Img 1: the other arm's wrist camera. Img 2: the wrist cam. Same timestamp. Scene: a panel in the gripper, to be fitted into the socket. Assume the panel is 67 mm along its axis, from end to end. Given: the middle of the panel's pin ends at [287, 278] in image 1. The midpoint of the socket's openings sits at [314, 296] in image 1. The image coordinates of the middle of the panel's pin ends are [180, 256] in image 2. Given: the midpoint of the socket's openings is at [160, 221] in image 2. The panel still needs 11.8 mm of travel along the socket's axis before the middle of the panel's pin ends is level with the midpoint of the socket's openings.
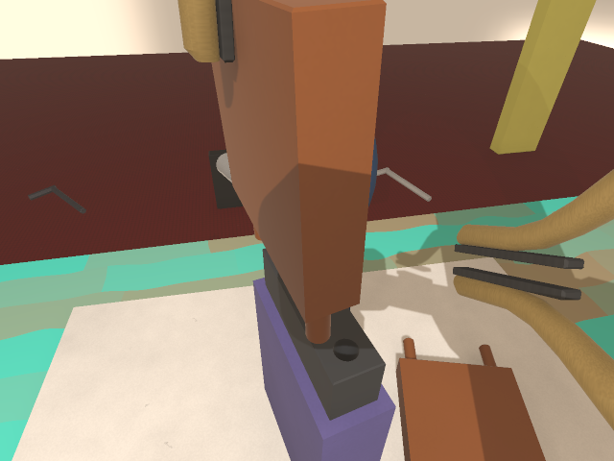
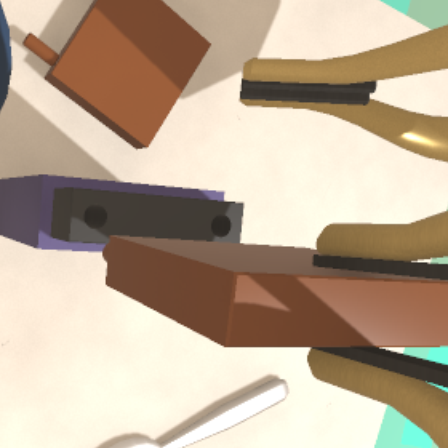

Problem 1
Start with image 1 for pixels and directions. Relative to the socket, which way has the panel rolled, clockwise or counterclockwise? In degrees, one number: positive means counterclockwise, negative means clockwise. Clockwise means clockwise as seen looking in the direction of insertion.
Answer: 0
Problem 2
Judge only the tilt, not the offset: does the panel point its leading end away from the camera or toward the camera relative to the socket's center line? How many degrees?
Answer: away, 1 degree
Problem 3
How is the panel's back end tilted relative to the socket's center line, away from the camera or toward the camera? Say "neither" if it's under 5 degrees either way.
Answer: neither
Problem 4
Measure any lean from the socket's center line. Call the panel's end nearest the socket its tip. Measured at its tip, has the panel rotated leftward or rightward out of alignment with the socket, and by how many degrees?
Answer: Rightward, 2°
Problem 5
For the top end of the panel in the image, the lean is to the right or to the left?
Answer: left
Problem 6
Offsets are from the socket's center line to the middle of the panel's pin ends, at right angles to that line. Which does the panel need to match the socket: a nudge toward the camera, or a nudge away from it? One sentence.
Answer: It needs a nudge away from the camera.
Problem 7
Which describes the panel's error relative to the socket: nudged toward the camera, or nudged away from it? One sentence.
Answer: It's nudged toward the camera.
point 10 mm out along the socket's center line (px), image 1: [315, 272]
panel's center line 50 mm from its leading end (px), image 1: [272, 91]
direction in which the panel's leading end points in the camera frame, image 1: [0.03, 0.79, 0.62]
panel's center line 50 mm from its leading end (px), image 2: [304, 292]
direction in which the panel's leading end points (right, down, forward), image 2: [-0.31, -0.14, 0.94]
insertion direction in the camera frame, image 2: [-0.32, -0.10, 0.94]
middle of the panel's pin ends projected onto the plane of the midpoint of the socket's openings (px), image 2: [161, 251]
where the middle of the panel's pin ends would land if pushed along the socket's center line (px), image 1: [288, 307]
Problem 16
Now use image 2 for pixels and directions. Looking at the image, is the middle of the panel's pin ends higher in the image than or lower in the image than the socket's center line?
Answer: lower
